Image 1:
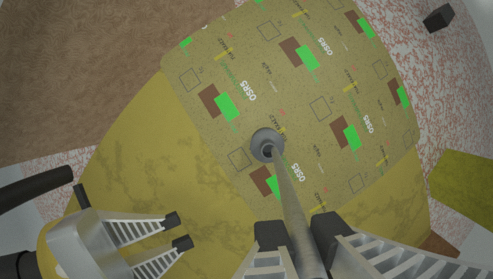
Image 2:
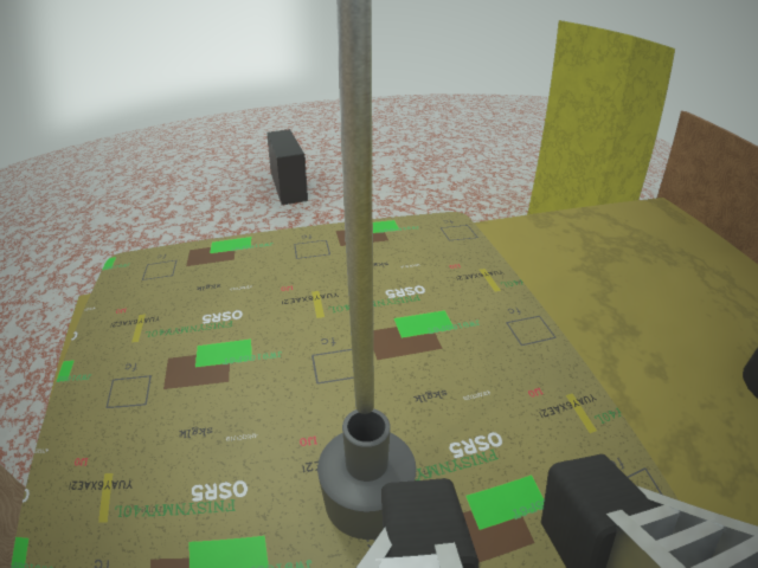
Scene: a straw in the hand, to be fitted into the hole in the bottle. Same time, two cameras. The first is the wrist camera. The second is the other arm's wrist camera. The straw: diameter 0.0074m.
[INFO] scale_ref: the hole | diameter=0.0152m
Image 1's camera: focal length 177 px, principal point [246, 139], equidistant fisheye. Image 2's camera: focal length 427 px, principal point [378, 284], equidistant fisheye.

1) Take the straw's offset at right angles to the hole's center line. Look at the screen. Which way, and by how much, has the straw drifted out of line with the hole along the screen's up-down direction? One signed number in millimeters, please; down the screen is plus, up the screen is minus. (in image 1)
-2.3 mm
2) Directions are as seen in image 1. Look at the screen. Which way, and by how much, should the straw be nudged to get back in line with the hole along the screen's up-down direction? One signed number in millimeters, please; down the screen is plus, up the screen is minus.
+2.3 mm
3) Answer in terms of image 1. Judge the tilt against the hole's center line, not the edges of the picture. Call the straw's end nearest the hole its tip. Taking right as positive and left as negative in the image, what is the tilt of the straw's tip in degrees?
2°
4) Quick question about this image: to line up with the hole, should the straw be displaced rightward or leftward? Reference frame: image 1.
It should be displaced leftward.
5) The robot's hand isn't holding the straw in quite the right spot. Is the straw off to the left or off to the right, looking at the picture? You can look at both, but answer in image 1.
It's off to the right.
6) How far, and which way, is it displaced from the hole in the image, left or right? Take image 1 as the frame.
5.0 mm right
